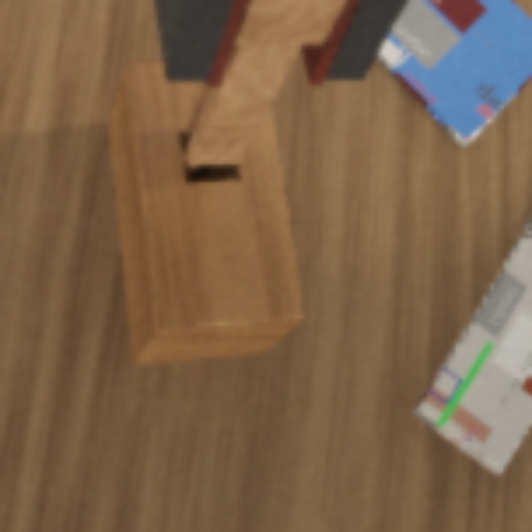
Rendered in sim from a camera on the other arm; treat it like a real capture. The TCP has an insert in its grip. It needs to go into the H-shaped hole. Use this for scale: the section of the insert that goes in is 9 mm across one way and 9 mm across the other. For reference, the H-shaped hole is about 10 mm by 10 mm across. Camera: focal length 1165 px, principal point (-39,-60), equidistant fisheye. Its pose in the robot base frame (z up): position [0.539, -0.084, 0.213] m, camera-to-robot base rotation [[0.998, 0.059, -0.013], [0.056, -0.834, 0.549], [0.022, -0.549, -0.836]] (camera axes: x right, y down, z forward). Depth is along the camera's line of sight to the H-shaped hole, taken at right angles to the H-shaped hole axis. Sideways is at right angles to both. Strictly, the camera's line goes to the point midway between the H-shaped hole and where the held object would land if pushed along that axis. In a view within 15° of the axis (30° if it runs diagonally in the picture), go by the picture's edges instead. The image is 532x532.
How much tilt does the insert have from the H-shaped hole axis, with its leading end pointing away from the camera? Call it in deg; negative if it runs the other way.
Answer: 1.1
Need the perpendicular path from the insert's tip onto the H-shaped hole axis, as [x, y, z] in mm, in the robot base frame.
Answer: [0.7, -1.0, 0.0]
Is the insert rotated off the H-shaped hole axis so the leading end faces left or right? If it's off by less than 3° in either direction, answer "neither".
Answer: neither
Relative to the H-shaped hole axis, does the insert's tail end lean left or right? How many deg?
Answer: left, 1.1°
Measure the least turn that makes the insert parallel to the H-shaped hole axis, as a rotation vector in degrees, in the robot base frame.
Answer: [0, 2, 0]
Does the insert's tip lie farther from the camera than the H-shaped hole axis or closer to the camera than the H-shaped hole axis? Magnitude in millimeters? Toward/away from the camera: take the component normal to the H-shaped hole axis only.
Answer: farther, 1 mm
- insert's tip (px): (210,140)
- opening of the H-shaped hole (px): (210,154)
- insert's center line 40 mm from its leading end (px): (261,30)
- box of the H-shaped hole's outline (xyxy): [180, 128, 240, 182]
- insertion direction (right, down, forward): [-0.02, 0.55, 0.84]
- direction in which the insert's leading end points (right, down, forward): [0.01, 0.54, 0.84]
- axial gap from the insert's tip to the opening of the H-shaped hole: 4 mm
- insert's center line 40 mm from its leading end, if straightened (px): (268,29)
